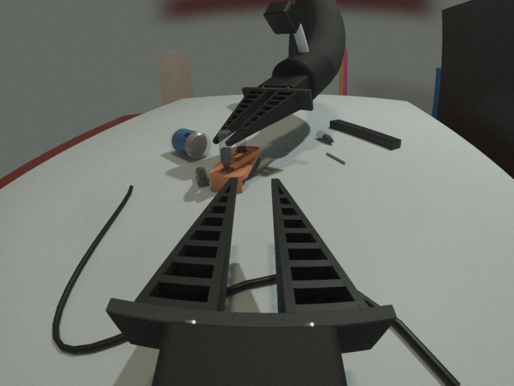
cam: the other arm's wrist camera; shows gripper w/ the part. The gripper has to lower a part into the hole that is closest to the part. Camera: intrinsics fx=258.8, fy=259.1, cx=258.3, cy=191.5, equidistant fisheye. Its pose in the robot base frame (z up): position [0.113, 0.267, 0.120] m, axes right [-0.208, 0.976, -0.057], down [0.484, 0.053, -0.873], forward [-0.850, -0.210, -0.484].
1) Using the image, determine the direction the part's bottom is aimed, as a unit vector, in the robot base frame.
[-0.03, -0.06, -1.00]
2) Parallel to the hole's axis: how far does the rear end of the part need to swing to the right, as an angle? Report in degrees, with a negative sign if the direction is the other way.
-3
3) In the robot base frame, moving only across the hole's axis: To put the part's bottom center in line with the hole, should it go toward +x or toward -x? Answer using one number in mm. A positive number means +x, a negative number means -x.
-2.4
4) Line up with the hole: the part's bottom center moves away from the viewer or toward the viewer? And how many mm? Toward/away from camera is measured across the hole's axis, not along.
Hard to tell from this view: somewhere between 7.0 mm toward and 4.0 mm away. I'd look again from closer, or from another side.
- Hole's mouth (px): (227, 169)
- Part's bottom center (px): (226, 170)
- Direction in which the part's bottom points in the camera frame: [0.00, 0.85, 0.52]
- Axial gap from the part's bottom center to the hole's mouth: 0.2 mm
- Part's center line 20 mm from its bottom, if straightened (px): (224, 151)
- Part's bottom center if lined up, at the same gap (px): (227, 169)
